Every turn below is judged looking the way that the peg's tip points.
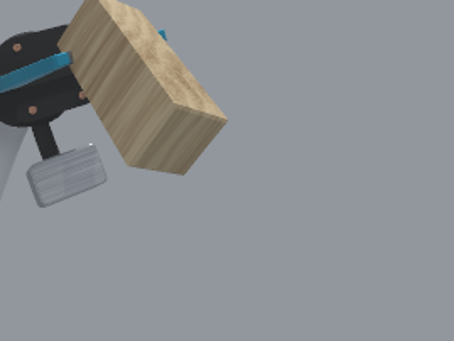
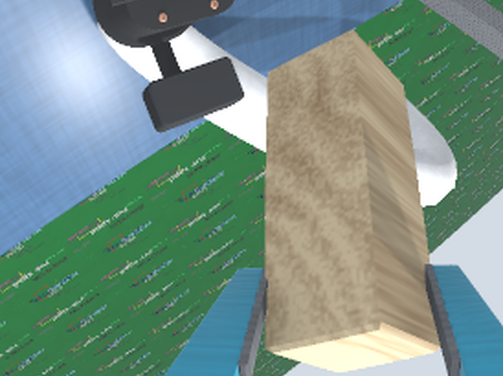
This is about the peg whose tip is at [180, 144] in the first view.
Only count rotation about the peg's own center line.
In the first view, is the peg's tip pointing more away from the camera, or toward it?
toward
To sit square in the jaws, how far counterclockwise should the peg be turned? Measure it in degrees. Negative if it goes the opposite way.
-32
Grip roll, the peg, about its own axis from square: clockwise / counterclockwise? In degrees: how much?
counterclockwise, 32°
